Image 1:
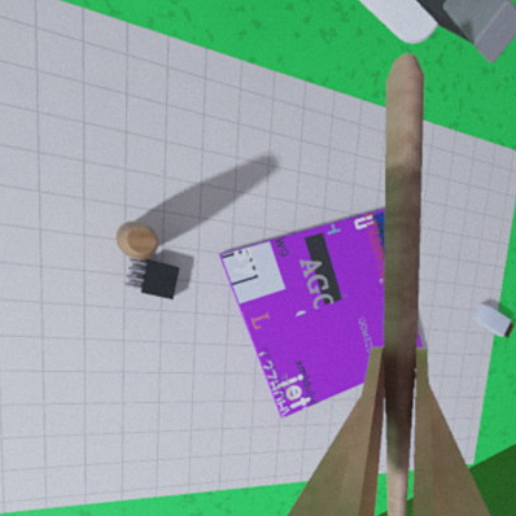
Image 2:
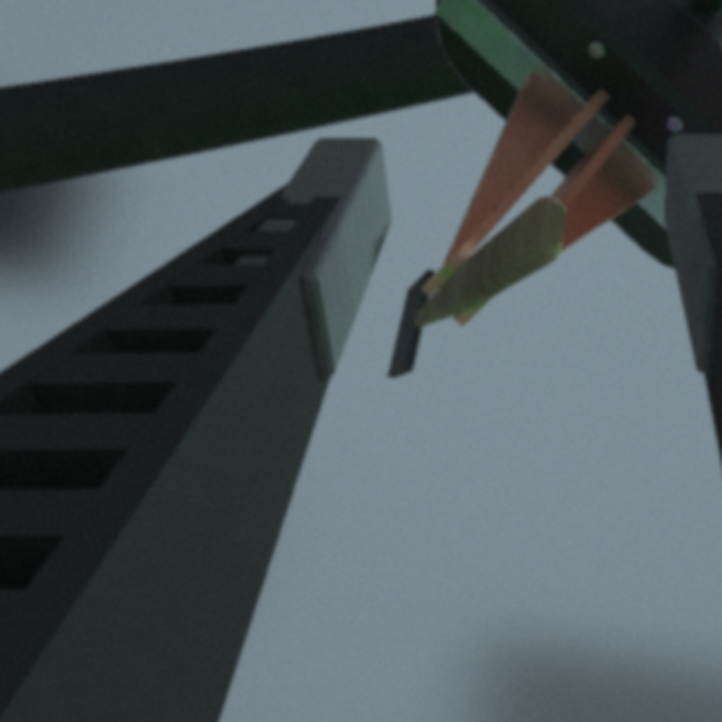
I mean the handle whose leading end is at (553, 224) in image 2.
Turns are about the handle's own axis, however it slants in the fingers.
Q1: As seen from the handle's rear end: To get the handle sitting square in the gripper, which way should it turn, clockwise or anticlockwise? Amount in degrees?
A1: 30 degrees anticlockwise
